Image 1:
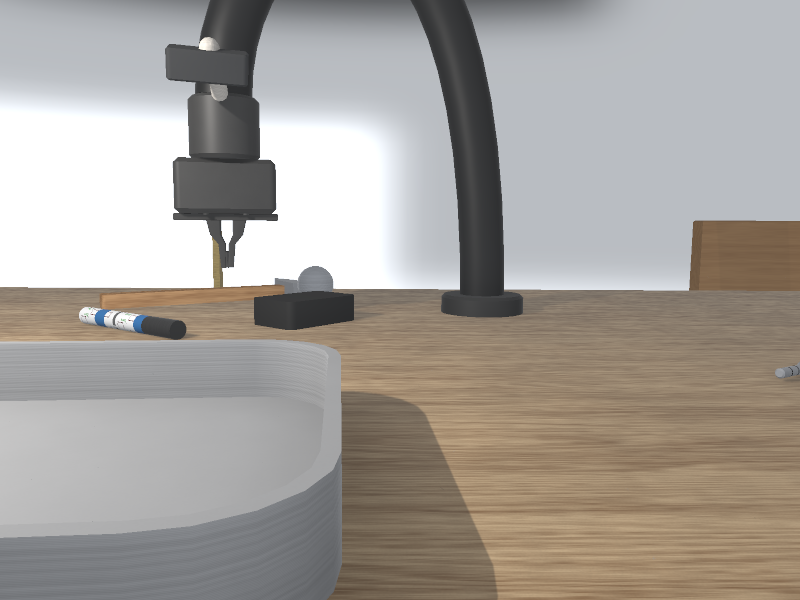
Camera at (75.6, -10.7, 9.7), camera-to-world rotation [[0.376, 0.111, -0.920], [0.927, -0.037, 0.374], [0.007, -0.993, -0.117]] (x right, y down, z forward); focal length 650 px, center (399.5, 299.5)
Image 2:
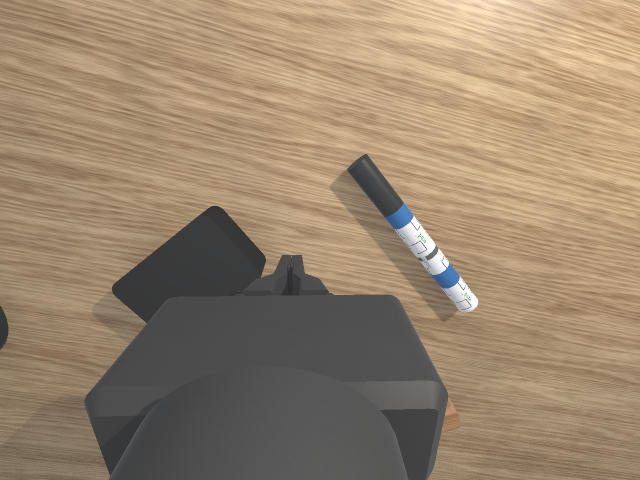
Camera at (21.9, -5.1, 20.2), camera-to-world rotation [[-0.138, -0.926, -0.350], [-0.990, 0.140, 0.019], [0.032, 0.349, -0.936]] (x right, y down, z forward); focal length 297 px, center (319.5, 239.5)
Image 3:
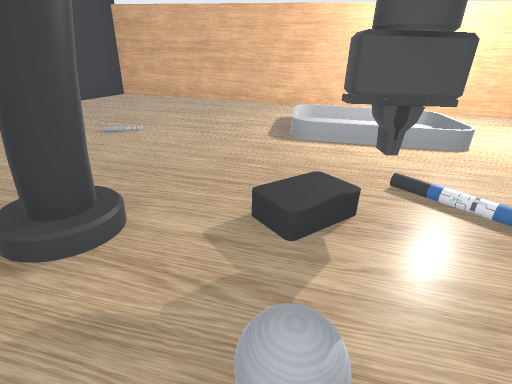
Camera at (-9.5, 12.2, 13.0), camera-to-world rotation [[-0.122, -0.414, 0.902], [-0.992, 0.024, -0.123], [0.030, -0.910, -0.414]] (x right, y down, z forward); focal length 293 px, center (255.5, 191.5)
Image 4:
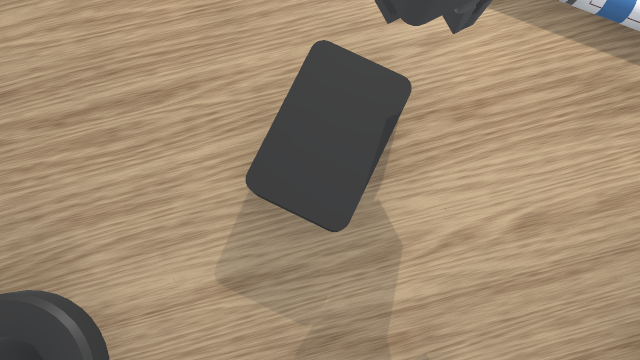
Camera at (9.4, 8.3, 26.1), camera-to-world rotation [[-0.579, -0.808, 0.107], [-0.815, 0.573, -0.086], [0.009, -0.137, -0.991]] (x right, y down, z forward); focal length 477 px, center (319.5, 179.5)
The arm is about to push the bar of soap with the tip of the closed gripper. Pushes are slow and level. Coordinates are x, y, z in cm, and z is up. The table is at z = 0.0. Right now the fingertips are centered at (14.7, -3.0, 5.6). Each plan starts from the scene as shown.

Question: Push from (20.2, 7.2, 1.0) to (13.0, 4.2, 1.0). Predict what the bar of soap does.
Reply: It slides along with almost no turn.

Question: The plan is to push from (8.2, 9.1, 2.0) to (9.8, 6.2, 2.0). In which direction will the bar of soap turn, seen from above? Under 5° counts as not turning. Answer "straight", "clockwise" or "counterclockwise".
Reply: counterclockwise

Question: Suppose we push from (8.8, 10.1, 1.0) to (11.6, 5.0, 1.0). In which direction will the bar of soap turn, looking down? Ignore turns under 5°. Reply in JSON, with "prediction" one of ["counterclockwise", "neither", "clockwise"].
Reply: {"prediction": "counterclockwise"}

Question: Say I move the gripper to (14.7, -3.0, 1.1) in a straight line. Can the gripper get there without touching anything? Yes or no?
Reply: Yes

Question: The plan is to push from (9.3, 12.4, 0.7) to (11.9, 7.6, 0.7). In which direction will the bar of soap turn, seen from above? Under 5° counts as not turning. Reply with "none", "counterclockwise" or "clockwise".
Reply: none

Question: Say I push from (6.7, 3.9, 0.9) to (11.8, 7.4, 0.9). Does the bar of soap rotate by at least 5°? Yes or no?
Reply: Yes

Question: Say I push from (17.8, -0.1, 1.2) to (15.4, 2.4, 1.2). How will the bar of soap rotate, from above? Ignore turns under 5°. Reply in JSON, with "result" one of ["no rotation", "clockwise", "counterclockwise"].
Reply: {"result": "no rotation"}

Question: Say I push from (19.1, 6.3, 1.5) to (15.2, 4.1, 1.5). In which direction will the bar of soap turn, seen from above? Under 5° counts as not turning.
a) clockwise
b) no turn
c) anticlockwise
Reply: a

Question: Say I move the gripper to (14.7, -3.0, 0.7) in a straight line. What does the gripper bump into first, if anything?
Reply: Nothing

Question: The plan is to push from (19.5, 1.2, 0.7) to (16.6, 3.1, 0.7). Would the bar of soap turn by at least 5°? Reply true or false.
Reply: false

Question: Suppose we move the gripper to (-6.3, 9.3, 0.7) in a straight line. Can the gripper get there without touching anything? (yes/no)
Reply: no

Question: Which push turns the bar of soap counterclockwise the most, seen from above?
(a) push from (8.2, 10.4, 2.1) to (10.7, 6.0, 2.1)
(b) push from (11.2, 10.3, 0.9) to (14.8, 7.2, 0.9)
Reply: (a)

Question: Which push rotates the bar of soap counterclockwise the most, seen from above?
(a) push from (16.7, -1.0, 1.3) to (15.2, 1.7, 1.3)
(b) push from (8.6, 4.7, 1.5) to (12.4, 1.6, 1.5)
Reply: (b)

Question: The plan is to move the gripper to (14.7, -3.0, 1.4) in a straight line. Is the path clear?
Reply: Yes.
